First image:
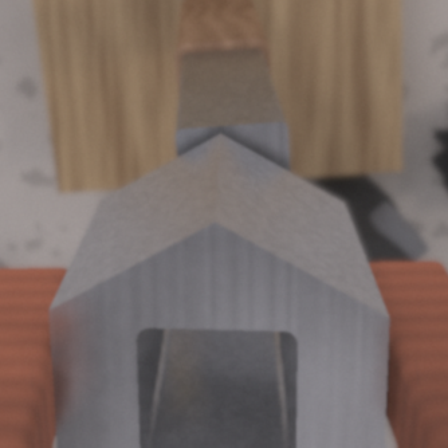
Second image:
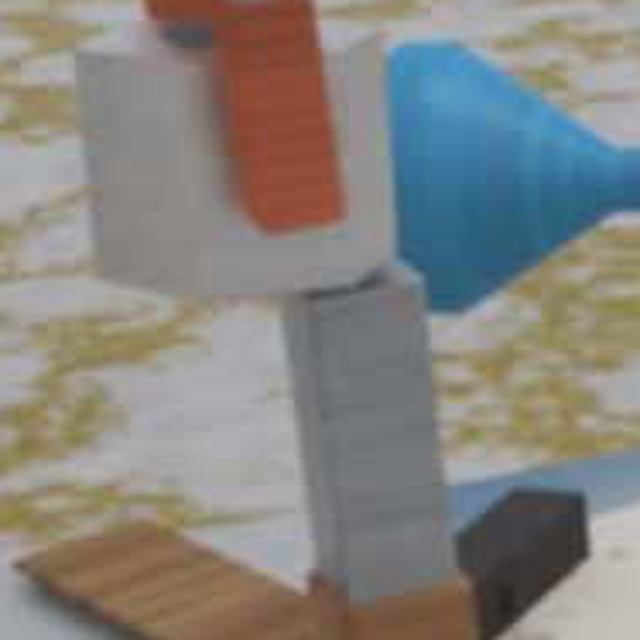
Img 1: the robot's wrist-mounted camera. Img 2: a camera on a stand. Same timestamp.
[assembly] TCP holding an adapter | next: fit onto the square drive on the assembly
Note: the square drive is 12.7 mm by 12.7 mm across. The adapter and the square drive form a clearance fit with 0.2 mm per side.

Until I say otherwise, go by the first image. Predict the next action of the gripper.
Tilt the adapter's rear end 2° right and 4° away from the camera, pivoting on its leading end. Turn it 4° counterclockwise, as seen from its rear end. Move the adapter 2.3 mm right and 9.8 mm toward the camera. Then push it straight on.
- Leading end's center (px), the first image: (221, 265)
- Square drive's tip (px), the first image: (234, 177)
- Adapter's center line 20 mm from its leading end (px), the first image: (218, 371)
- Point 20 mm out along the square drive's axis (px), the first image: (244, 272)
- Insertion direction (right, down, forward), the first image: [0.03, -0.26, 0.97]
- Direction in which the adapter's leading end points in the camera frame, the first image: [0.07, -0.20, 0.98]
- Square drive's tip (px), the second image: (348, 274)
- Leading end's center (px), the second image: (249, 266)
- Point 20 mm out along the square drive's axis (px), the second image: (324, 88)
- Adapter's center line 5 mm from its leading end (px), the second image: (245, 219)
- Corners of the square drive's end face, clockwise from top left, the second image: (272, 270), (386, 249), (425, 278), (308, 301)
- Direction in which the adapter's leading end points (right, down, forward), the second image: [0.00, 0.94, 0.35]
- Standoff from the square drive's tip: 2.2 mm
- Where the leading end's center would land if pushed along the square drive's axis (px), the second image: (252, 286)
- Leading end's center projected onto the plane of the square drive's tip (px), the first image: (221, 255)
